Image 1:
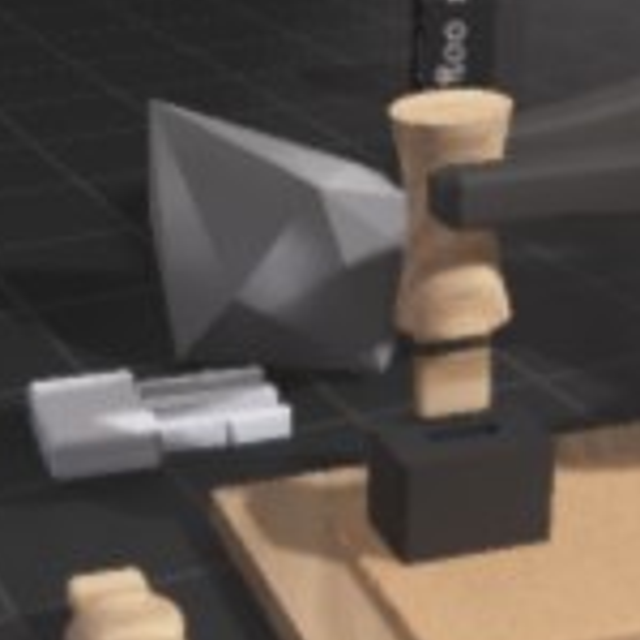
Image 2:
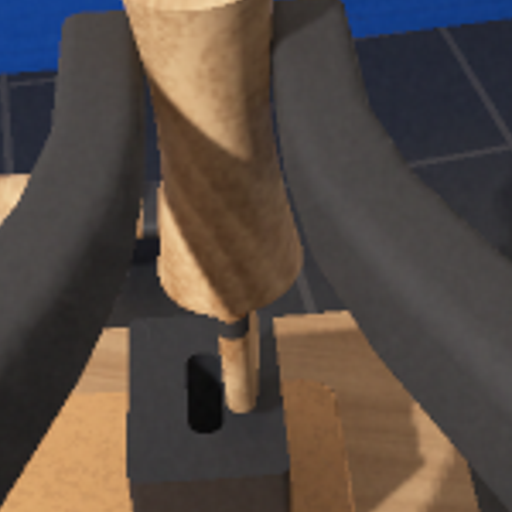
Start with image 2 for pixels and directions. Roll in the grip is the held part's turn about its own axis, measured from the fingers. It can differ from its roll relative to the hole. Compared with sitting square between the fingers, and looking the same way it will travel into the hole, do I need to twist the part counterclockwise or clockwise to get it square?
counterclockwise

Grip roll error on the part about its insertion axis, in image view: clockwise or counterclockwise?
clockwise

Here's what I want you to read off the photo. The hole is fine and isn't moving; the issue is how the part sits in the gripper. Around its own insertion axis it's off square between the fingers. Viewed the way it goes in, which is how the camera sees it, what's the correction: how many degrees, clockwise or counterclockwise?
6 degrees counterclockwise

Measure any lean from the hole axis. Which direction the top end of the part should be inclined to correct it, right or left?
It should be inclined to the right.

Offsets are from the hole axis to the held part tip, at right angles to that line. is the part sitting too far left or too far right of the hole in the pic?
too far right

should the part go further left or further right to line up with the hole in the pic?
further left

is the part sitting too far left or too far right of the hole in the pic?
too far right

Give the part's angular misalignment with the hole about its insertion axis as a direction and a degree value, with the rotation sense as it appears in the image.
clockwise 6 deg

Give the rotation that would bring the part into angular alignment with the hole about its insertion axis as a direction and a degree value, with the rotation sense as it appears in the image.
anticlockwise 6 deg

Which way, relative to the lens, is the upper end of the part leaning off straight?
Away from the lens

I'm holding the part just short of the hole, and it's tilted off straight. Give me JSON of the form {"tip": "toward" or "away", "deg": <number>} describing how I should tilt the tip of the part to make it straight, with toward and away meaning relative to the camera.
{"tip": "away", "deg": 3}
